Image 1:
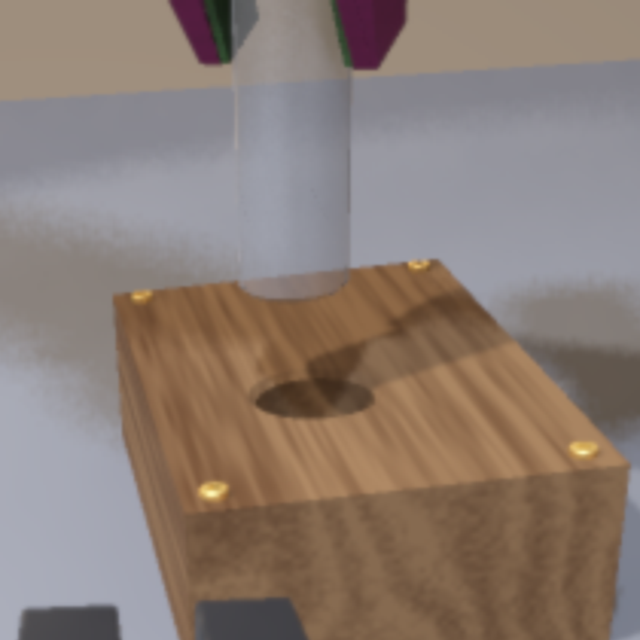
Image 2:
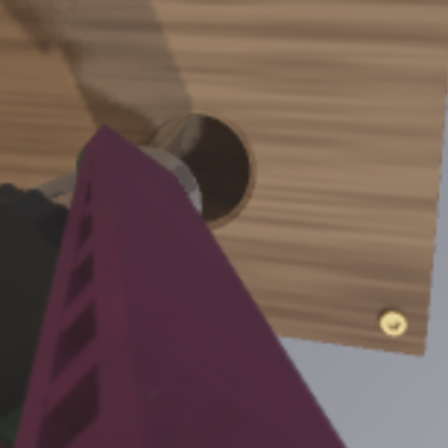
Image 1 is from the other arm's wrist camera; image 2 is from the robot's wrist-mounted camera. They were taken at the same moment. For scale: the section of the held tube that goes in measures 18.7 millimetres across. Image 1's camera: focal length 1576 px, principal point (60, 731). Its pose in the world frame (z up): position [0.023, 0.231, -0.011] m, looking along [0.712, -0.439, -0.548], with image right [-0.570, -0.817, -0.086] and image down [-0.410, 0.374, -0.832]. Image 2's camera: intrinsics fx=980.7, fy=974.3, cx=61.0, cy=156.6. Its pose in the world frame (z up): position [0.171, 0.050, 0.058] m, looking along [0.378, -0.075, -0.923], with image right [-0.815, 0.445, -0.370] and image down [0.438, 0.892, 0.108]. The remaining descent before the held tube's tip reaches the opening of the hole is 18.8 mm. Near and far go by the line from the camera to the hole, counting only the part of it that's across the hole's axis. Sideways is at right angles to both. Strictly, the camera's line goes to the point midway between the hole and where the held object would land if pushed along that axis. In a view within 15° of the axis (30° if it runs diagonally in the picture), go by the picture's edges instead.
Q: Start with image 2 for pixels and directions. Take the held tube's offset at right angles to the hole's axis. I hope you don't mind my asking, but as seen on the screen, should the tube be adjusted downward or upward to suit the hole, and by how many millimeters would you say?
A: Upward, 1.4 mm

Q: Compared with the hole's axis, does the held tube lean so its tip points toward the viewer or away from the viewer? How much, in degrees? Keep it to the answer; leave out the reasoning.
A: 1.3° away

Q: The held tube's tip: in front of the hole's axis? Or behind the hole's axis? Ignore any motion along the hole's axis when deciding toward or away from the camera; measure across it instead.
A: behind
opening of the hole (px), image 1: (315, 392)
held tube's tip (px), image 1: (293, 285)
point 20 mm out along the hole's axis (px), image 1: (315, 281)
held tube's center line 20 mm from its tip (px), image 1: (292, 166)
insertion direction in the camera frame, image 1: [0.09, 0.83, 0.55]
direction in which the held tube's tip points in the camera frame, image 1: [0.09, 0.81, 0.57]
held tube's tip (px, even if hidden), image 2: (148, 200)
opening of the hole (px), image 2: (192, 170)
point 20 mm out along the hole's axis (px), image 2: (162, 184)
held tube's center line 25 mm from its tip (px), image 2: (103, 228)
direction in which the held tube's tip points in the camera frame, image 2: [0.34, -0.12, 0.93]
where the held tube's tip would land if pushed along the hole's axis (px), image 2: (177, 185)
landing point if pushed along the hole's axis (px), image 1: (294, 389)
